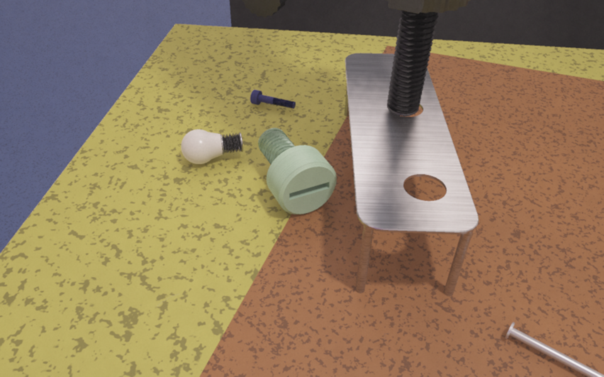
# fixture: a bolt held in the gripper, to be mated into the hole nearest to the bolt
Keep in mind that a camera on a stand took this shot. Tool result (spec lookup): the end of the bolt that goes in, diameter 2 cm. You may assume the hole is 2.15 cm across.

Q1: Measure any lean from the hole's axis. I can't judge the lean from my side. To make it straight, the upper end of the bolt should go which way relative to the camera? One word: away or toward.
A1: away
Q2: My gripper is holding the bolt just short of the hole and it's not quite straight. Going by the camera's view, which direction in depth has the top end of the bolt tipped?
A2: Toward the camera
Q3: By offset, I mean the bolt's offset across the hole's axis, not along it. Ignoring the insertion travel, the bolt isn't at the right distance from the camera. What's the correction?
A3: Move it farther from the camera.
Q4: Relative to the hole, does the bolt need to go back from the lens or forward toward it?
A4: Back from the lens, 4.7 mm.
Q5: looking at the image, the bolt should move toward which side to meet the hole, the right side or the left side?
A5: the right side
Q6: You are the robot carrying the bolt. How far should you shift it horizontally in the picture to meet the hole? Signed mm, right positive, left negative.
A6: +1.9 mm
